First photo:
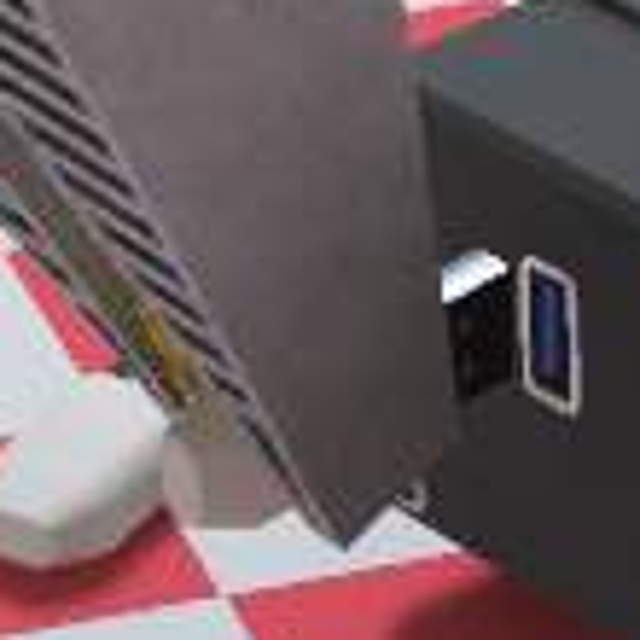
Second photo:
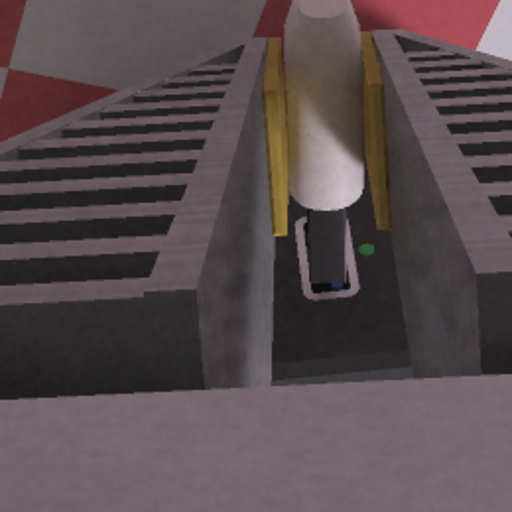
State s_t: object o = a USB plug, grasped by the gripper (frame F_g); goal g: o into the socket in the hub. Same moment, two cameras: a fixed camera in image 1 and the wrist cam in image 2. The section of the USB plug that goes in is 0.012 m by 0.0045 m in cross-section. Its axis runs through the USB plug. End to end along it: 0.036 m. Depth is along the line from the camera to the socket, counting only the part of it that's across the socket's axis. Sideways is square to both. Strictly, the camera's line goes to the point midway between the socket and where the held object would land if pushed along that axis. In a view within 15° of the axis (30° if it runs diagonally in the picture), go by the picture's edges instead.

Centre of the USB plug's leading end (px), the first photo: [498, 309]
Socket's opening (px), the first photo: [549, 335]
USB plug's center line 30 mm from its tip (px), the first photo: [235, 451]
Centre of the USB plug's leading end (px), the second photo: [326, 251]
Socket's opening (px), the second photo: [326, 255]
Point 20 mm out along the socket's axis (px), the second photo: [317, 139]
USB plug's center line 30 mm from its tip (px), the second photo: [322, 44]
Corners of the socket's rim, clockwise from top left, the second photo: [302, 223], [339, 219], [351, 290], [311, 294]
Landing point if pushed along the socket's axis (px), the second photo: [328, 286]
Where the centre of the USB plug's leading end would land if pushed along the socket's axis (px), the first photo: [551, 285]

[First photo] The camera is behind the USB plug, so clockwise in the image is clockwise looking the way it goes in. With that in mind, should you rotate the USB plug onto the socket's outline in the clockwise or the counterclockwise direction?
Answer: Rotate it in the counterclockwise direction.

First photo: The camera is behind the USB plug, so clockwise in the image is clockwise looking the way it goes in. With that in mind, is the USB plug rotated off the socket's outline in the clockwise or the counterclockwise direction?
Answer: It's rotated off in the clockwise direction.

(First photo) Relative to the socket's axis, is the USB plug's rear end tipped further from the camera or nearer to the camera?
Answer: Further

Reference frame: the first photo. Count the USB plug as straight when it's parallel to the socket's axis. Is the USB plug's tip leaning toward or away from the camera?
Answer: It's leaning toward the camera.

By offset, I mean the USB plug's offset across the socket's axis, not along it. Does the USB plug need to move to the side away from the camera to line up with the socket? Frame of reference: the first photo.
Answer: Yes

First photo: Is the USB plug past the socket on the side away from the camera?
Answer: No

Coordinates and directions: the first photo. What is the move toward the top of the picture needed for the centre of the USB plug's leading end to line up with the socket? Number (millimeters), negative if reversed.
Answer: -4

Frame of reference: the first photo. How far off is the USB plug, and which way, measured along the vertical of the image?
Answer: 4 mm toward the top

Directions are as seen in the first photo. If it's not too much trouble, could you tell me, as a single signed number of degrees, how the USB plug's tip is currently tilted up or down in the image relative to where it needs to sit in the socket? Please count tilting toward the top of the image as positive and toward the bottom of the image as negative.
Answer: +3°

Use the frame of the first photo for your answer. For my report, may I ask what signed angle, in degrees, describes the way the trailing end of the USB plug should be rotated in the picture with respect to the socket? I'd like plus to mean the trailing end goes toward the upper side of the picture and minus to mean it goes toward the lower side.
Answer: +3°
